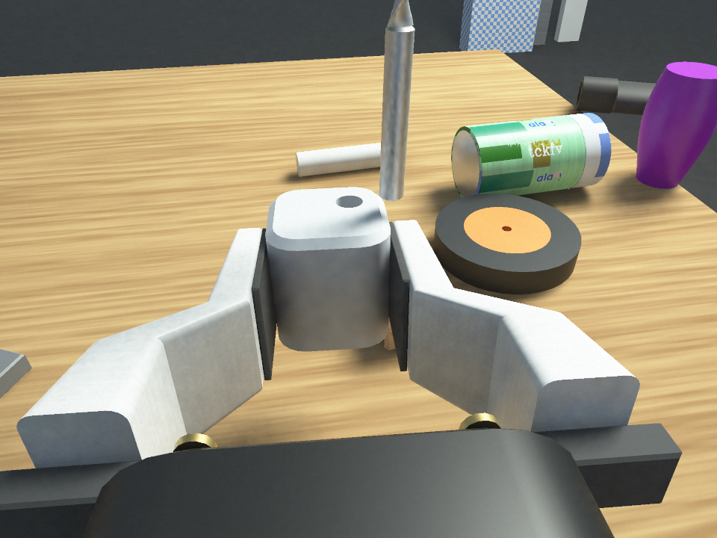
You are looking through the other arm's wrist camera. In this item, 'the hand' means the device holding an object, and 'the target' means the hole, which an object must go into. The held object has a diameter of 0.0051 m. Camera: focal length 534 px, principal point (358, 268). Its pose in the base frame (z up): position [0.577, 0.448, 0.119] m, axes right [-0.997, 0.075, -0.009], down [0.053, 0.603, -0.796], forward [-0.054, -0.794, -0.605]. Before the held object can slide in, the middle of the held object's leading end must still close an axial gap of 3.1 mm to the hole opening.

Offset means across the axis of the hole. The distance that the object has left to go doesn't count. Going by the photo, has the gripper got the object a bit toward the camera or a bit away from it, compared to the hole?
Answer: A bit toward the camera, 3.9 mm.
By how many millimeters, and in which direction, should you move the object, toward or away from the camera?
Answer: 3.9 mm away from the camera
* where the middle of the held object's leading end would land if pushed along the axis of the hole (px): (390, 209)
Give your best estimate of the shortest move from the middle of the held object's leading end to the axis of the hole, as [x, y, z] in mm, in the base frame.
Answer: [8.6, -4.7, -0.3]
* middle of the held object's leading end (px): (391, 196)
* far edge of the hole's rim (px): (349, 195)
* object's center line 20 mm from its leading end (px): (396, 102)
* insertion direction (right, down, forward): [0.02, 0.83, 0.56]
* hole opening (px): (349, 201)
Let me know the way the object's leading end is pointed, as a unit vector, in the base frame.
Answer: [0.02, 0.02, -1.00]
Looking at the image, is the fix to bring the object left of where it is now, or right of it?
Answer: The fix is to bring it left.
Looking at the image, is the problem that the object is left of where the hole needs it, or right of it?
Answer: It's right of it.
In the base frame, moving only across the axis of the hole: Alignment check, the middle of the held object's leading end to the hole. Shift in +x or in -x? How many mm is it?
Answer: 8.6 mm +x
